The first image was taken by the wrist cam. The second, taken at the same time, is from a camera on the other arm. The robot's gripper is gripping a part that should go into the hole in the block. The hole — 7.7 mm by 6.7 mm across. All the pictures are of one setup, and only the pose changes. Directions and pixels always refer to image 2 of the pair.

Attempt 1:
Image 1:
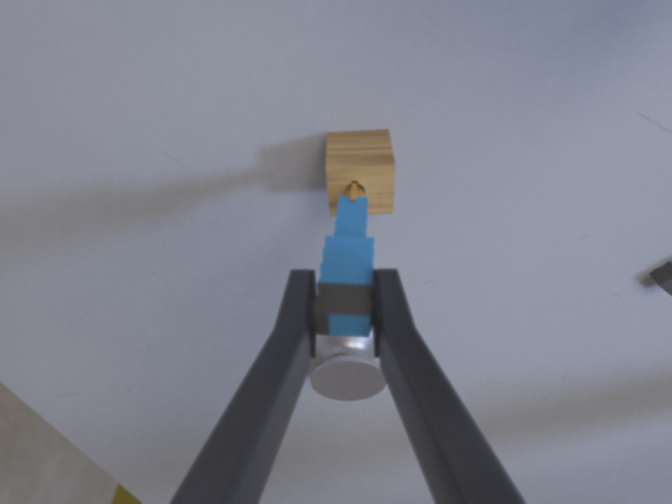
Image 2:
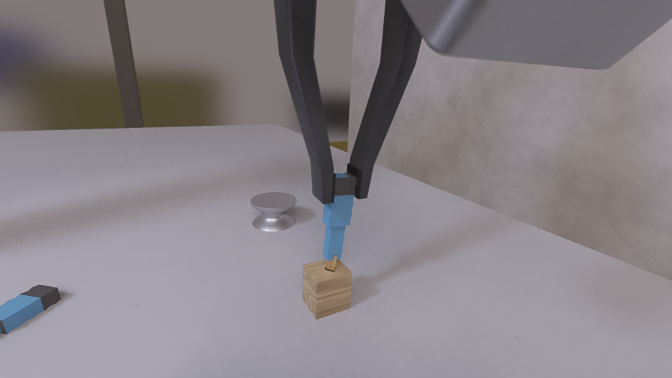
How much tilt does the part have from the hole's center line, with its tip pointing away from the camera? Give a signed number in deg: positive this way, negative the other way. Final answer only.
-1.3

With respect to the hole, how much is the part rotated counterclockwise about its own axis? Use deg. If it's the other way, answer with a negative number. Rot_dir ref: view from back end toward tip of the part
-2.0

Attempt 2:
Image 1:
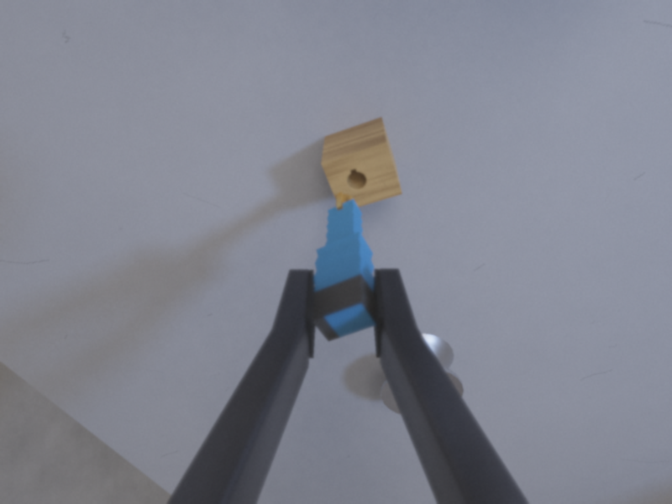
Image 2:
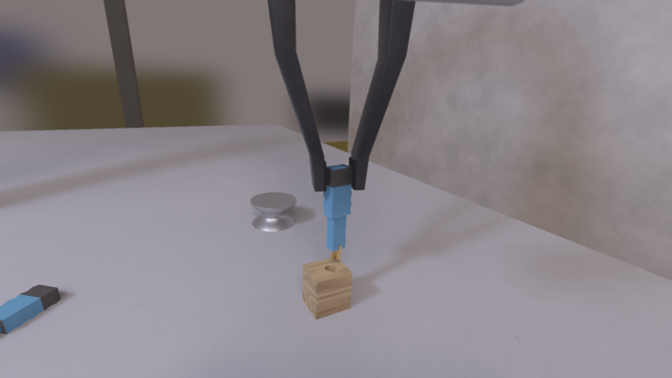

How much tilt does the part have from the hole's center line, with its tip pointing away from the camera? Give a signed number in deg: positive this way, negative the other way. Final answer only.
-1.2

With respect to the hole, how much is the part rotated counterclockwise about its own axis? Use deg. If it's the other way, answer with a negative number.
8.3

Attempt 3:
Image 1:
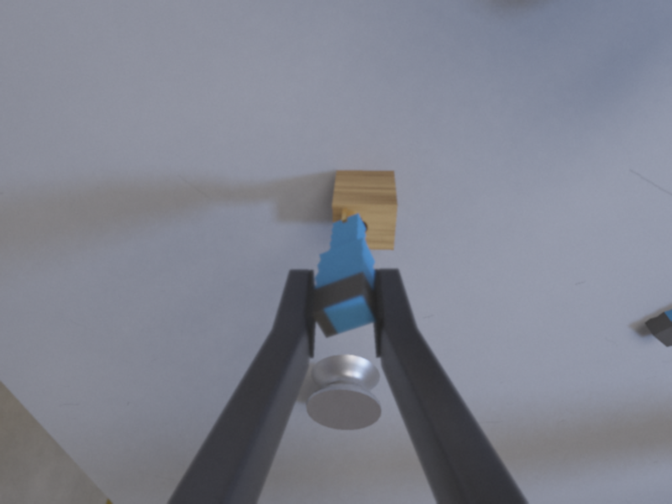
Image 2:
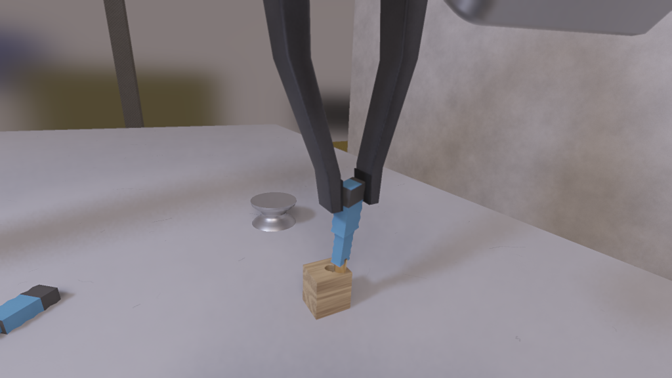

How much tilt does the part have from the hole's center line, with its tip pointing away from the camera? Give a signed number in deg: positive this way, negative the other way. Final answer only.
8.9

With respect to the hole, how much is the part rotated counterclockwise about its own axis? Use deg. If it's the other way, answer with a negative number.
24.7

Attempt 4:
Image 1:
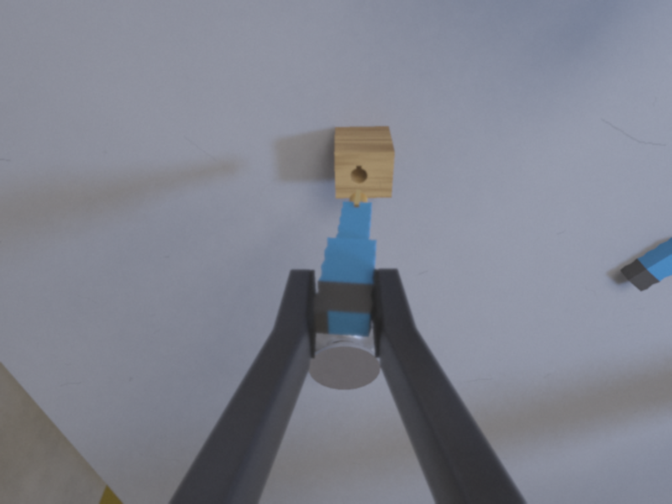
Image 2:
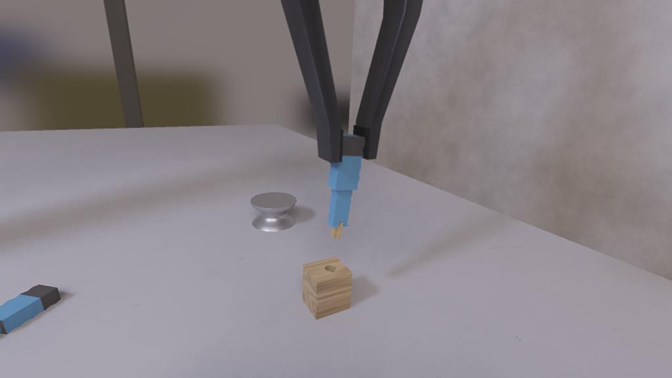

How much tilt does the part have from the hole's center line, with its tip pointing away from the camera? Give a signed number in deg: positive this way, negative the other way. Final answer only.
-2.7

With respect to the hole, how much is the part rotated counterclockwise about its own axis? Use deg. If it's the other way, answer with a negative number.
0.0

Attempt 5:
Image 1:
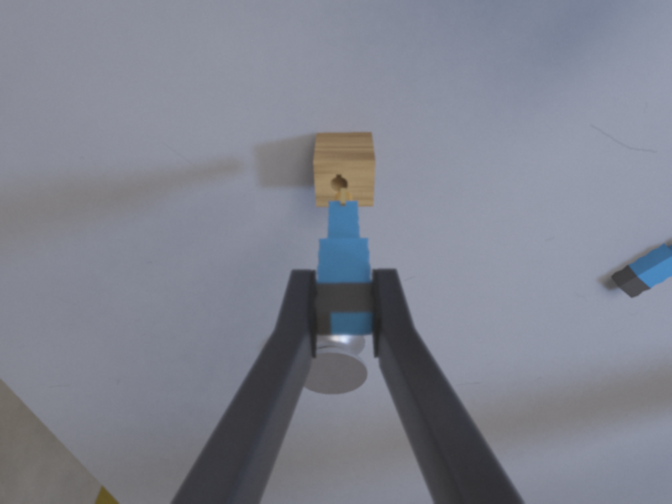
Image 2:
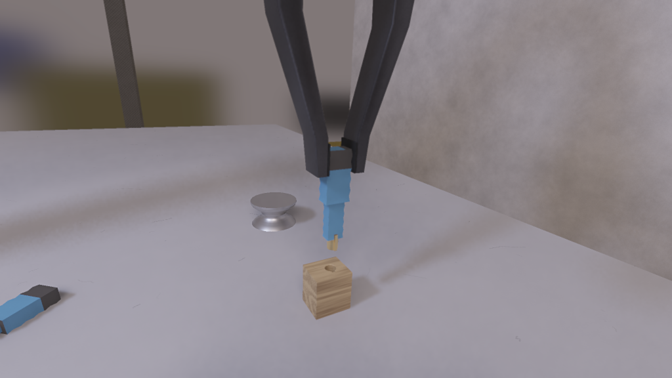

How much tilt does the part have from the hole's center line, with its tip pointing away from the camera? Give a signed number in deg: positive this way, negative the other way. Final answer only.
0.8

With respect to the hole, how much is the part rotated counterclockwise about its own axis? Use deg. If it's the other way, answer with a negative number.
0.0

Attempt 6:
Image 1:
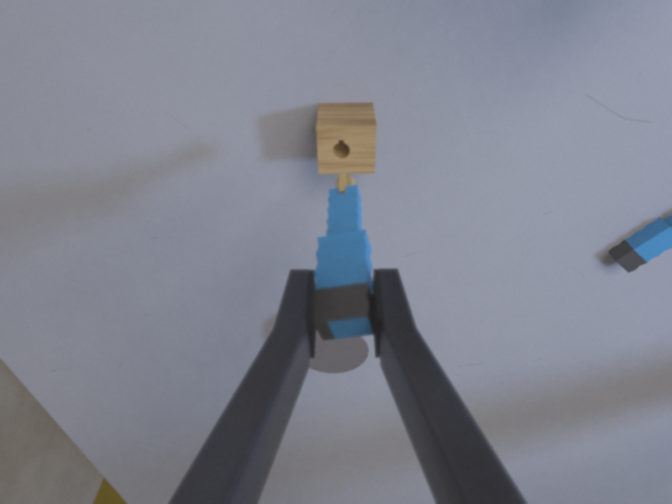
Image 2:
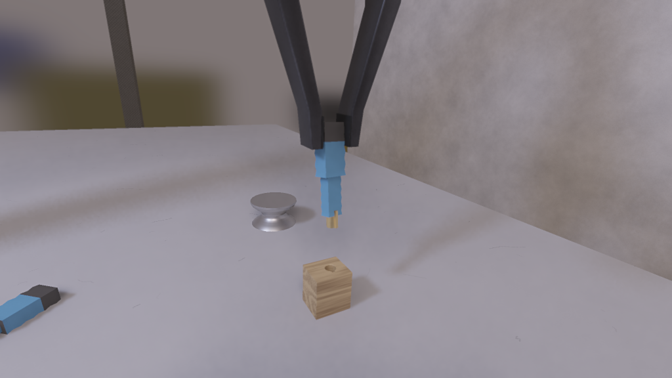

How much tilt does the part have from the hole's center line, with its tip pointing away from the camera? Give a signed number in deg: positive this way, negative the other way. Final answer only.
-8.3

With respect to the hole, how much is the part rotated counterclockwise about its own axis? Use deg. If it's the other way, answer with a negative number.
13.0
